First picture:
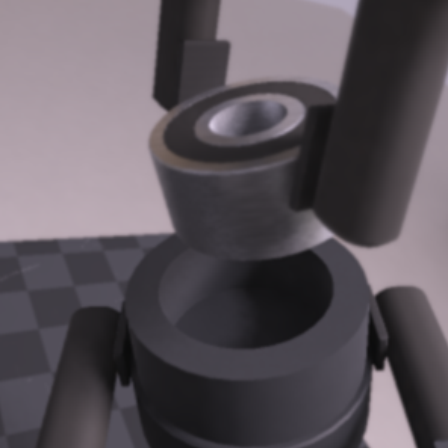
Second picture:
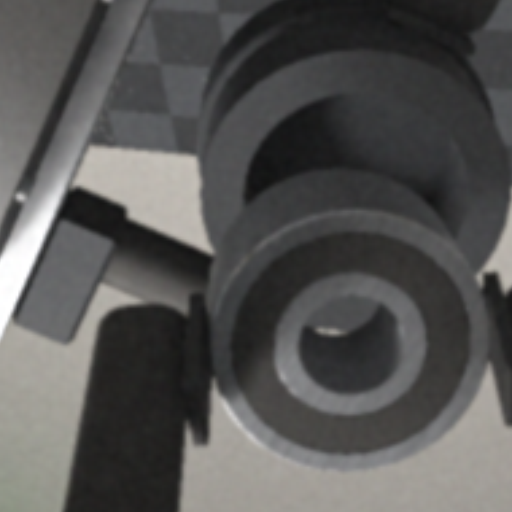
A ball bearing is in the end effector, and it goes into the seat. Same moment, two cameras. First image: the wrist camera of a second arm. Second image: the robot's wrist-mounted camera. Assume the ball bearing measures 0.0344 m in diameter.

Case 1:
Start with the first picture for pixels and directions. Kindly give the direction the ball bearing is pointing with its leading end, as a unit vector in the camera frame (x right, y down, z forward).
[0.21, 0.85, 0.47]
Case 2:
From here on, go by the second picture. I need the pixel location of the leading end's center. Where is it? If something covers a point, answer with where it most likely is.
(335, 289)
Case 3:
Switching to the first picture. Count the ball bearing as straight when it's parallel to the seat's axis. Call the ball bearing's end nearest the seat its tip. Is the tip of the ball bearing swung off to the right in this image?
Yes.
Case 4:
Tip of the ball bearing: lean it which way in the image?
Left
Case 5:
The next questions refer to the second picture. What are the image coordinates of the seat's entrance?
(355, 197)
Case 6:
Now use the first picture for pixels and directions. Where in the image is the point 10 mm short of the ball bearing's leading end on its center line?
(255, 149)
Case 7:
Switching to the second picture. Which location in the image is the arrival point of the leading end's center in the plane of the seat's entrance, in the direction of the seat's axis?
(325, 213)
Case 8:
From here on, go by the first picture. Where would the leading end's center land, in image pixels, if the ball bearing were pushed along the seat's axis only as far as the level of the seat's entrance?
(268, 292)
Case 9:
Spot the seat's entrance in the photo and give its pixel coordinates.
(245, 283)
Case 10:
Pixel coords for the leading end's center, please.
(264, 197)
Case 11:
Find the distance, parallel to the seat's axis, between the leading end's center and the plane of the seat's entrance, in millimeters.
22.0 mm
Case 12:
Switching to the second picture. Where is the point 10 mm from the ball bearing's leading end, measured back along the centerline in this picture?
(344, 322)
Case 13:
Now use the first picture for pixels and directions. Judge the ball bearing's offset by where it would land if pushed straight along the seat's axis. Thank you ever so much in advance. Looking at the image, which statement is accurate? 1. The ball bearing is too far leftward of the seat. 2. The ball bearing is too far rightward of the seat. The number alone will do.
2
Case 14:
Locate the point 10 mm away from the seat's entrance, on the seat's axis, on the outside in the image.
(242, 243)
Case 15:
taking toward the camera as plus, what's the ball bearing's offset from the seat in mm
+2.9 mm
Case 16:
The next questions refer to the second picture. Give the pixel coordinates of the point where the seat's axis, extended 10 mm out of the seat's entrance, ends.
(361, 228)
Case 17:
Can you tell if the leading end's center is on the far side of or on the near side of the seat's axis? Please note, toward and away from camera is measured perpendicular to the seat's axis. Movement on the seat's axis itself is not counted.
Far side
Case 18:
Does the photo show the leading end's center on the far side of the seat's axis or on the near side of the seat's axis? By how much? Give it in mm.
1.9 mm to the far side
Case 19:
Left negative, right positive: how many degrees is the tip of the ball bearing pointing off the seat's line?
-4°
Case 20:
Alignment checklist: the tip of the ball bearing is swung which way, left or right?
left
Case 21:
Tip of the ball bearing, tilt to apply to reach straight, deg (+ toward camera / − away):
7°
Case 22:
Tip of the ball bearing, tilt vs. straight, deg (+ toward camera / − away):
-7°
